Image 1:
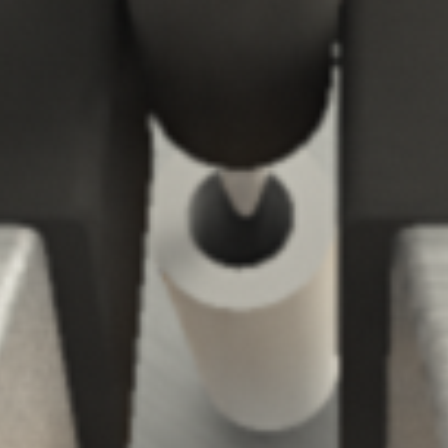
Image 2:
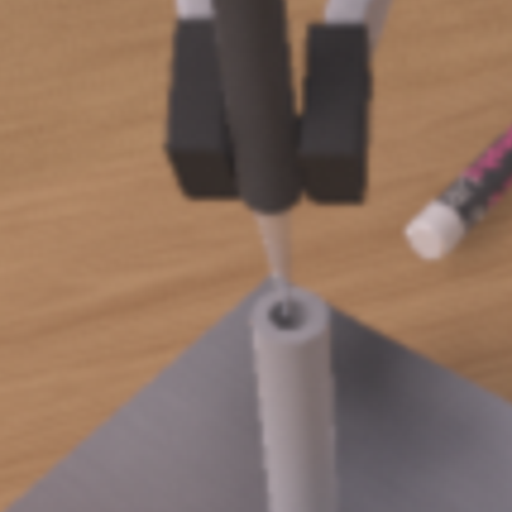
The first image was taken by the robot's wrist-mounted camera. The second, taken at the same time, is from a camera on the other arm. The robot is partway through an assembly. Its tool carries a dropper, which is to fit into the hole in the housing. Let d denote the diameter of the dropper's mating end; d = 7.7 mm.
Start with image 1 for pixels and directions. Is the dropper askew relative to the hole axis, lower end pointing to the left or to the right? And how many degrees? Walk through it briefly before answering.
Lower end at (245, 205)
30 mm back along its center line: (240, 91)
If it were straight, that would be at (224, 92)
The difference has a component of 15.2 px to the right
At about 14.86 px/mm, that's 15.2 / 14.86 = 1.0 mm
Its tail end leans asin(1.0 / 30) = 2° that way, so its lower end points to the left
So: left, 2°
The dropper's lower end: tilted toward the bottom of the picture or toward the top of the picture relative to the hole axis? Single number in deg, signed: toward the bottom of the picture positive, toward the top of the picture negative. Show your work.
Lower end at (245, 205)
30 mm back along its center line: (240, 91)
If it were straight, that would be at (224, 92)
The difference has a component of 0.8 px toward the top of the picture
At about 14.15 px/mm, that's 0.8 / 14.15 = 0.1 mm
Its tail end leans asin(0.1 / 30) = 0° that way
So: 0
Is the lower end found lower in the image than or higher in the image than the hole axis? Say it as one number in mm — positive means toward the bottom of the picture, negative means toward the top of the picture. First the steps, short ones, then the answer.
Lower end at (245, 205), hole at (240, 216)
Gap along the axis ≈ 1.2 mm
Pushed straight in, it lands at (246, 209)
Its miss has a component of 6.7 px toward the top of the picture
Scale that way ≈ 11.89 px/mm
Offset = 6.7 / 11.89 = 0.6 mm
So: -0.6
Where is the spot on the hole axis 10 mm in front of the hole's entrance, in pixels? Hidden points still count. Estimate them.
(234, 183)
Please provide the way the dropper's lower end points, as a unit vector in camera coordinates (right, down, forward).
[-0.03, 0.29, 0.96]
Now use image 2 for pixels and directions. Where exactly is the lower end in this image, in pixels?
(287, 312)
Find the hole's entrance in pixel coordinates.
(290, 314)
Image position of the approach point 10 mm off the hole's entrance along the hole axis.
(287, 279)
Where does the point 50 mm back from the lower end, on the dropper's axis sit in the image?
(262, 116)
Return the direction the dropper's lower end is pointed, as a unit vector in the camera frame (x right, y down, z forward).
[0.04, 0.63, 0.77]
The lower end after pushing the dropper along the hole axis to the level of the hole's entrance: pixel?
(287, 316)
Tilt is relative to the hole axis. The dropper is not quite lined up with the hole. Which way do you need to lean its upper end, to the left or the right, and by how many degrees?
To the right, 2°
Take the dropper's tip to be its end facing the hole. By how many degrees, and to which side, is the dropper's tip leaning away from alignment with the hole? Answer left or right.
2 degrees, right
